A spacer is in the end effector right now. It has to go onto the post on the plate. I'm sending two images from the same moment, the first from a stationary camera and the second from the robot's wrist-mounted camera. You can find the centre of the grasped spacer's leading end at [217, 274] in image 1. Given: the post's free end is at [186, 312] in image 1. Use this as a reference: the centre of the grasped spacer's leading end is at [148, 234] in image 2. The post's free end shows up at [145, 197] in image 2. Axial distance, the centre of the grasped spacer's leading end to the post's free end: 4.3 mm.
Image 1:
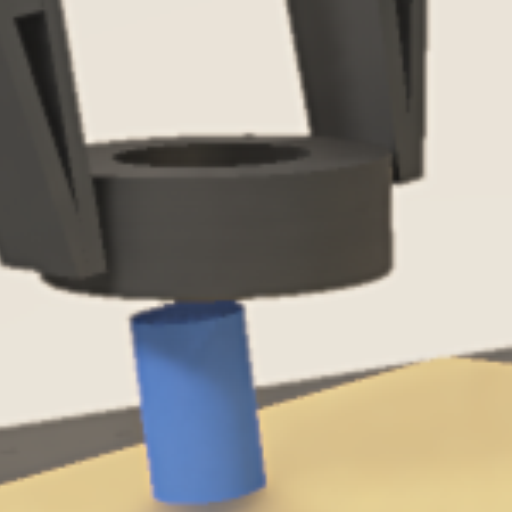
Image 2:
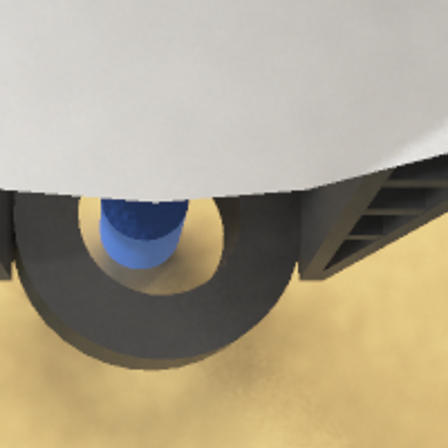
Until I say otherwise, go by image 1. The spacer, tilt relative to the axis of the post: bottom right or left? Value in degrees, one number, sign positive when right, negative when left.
-5

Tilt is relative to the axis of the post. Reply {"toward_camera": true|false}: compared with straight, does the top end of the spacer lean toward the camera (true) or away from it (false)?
{"toward_camera": false}

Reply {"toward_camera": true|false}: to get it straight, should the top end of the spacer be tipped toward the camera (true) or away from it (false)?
{"toward_camera": true}

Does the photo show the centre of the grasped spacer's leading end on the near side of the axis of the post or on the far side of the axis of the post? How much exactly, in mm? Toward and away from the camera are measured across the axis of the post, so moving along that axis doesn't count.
5 mm to the near side
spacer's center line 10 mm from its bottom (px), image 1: [212, 170]
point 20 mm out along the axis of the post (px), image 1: [160, 109]
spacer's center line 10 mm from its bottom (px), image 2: [158, 216]
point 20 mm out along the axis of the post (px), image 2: [152, 152]
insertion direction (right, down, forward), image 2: [-0.03, 0.23, 0.97]
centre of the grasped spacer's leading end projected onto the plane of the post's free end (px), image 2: [146, 242]
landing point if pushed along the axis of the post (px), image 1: [222, 317]

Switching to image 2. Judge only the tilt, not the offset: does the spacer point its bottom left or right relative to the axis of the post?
left

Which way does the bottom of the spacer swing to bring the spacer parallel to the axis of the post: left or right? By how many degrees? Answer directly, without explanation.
5 degrees right
